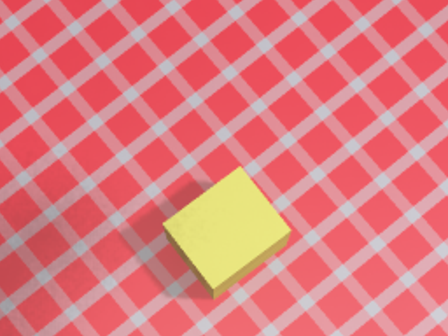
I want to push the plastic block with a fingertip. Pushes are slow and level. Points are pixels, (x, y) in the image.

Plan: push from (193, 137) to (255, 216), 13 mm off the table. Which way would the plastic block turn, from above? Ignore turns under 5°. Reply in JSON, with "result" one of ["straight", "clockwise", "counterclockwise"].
{"result": "clockwise"}

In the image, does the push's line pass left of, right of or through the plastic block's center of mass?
Right of it

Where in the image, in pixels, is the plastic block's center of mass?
(226, 234)
